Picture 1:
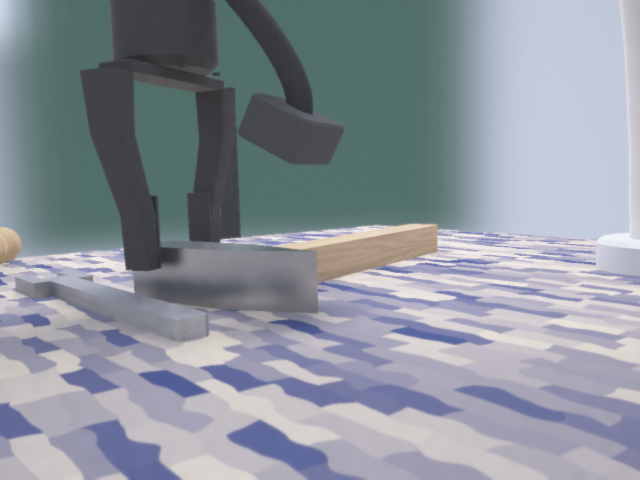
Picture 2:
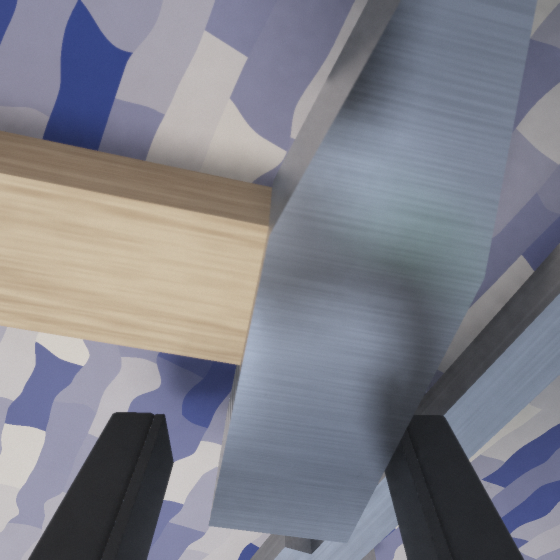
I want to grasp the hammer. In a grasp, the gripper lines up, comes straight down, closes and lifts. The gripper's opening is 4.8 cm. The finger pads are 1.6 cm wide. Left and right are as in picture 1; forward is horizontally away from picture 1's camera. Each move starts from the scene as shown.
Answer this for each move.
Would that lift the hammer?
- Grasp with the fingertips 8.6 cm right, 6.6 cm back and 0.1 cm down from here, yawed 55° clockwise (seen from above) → No
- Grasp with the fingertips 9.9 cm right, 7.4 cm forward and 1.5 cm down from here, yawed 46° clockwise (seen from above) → No
